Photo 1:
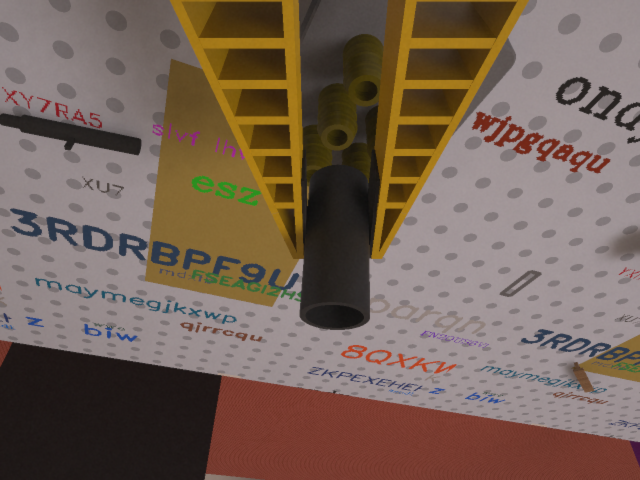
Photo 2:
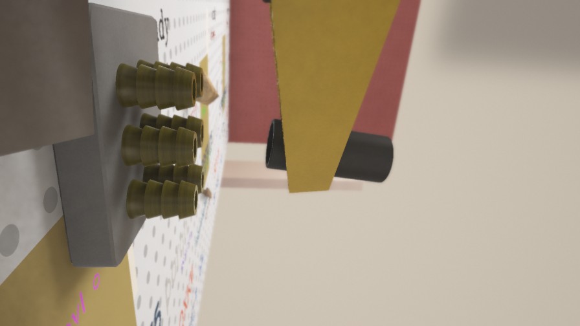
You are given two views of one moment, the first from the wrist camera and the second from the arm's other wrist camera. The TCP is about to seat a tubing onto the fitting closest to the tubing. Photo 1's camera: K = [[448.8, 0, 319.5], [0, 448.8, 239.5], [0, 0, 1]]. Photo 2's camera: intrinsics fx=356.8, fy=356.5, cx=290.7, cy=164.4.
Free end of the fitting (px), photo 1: (337,137)
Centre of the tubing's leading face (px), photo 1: (338,183)
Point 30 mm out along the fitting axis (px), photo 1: (337,200)
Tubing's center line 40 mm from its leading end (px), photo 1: (335,304)
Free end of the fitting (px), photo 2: (195,147)
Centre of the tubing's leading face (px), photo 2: (269,143)
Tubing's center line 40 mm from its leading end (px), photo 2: (373,158)
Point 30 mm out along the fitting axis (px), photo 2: (279,150)
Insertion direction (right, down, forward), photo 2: [-0.99, -0.03, -0.13]
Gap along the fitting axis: 26.2 mm
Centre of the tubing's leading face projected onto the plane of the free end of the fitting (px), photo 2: (194,140)
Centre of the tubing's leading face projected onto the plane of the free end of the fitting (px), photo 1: (338,130)
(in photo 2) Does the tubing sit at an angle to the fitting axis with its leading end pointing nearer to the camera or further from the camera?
Nearer
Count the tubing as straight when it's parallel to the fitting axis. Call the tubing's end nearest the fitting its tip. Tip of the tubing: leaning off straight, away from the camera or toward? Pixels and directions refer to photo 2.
Toward
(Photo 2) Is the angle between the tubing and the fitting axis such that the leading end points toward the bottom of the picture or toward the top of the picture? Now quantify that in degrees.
Up, 6°
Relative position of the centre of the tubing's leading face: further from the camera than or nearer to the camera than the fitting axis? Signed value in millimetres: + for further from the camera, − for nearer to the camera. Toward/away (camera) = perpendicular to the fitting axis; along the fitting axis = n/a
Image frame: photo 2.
-1.8
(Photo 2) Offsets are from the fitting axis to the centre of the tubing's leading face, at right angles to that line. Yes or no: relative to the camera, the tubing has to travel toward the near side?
No
